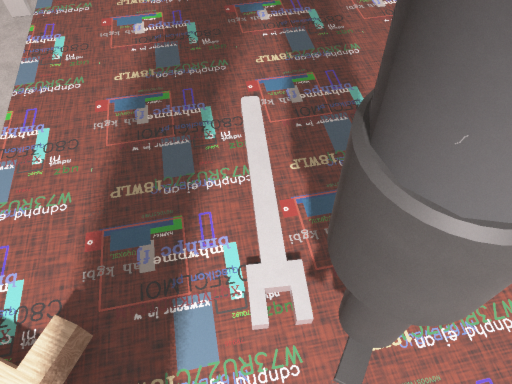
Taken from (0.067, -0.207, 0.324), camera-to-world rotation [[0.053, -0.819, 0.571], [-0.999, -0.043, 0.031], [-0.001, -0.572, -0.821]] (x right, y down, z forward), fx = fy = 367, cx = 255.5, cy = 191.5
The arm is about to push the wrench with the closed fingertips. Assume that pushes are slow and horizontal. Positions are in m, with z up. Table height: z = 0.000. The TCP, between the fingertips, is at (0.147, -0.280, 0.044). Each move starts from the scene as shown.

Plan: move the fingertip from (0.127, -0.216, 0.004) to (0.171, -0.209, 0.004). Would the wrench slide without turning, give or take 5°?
Yes

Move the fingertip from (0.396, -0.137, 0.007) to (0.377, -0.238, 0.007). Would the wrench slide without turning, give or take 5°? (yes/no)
no

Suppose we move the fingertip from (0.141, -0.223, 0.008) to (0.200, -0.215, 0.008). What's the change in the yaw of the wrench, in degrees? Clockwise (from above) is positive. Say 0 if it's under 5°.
0
